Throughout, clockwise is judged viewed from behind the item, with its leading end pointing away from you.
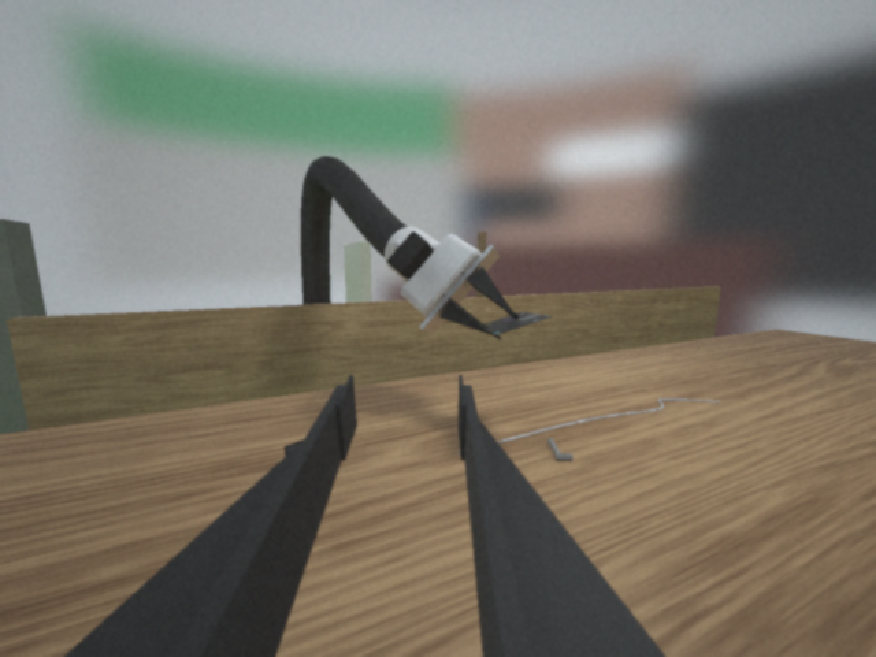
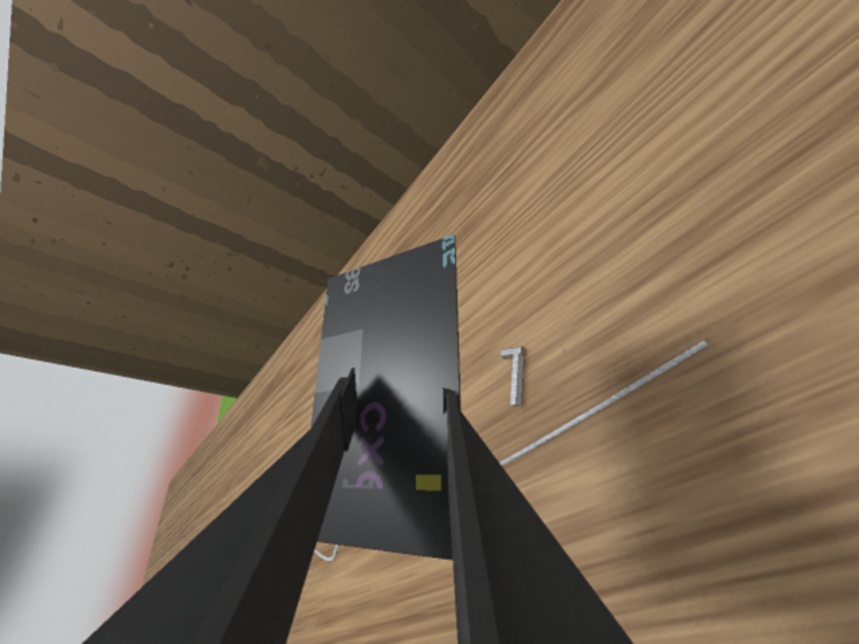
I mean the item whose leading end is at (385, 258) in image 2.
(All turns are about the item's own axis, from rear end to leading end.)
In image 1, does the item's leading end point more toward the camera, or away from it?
toward

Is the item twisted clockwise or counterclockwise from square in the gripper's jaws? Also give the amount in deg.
32° counterclockwise

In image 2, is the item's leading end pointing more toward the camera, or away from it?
away
